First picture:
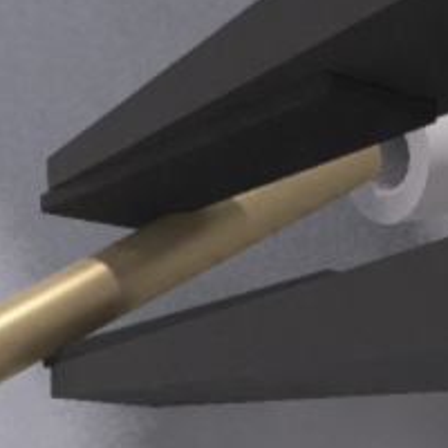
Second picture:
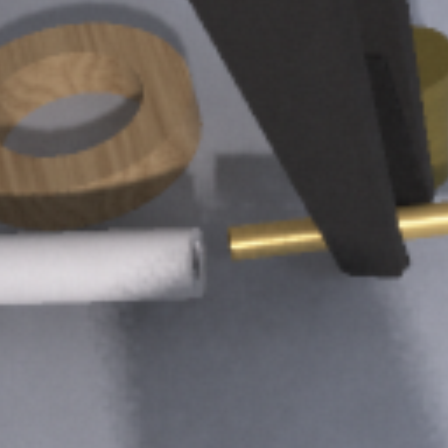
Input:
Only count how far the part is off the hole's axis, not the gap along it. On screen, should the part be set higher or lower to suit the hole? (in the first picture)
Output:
lower
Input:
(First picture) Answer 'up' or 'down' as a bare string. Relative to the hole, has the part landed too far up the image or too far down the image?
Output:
up
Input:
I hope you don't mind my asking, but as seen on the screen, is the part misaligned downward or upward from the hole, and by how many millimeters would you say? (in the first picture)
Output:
Upward, 1 mm
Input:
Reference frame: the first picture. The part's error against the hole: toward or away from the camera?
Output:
Toward
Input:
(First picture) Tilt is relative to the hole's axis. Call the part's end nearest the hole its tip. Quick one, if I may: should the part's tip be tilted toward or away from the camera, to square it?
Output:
Away
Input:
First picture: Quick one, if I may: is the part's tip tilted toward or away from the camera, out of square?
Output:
Toward
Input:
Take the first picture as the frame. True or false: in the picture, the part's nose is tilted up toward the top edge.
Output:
True
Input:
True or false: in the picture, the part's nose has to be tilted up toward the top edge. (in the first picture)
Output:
False
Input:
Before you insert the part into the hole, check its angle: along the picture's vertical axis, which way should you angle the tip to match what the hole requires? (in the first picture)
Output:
Down
